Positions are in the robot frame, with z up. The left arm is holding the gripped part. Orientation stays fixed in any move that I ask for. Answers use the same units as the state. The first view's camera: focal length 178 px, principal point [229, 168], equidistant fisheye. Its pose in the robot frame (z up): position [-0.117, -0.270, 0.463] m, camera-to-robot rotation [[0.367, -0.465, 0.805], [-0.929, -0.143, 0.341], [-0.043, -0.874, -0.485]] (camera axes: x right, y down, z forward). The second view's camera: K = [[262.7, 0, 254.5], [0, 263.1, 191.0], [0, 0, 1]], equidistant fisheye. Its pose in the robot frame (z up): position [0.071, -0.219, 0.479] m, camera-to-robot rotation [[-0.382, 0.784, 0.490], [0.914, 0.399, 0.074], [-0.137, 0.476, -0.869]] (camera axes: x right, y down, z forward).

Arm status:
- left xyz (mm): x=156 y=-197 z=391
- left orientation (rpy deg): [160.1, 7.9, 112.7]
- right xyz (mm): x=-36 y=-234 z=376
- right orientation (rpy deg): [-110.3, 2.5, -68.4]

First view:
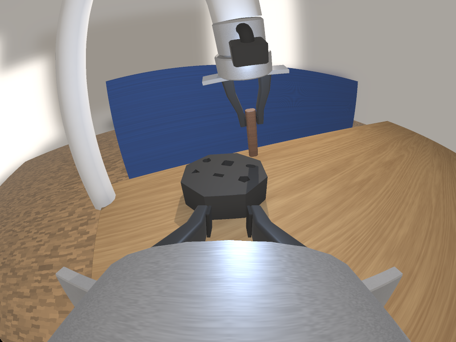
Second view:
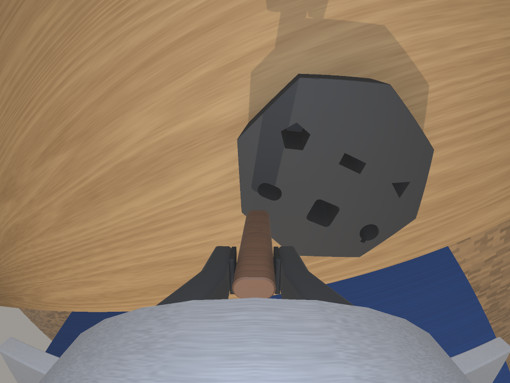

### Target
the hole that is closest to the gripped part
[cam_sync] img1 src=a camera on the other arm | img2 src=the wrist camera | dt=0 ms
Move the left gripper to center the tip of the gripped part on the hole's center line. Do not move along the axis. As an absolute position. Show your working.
Now at x=156 y=-197 z=391
Move by x=-14 y=1 z=0
x: 156 - 14 = 142
y: -197 + 1 = -196
z: 391 + 0 = 391
Answer: x=142 y=-196 z=391
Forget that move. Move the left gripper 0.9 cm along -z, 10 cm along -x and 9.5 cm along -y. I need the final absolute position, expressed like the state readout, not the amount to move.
x=56 y=-292 z=382
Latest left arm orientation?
[160.1, 7.9, 112.7]
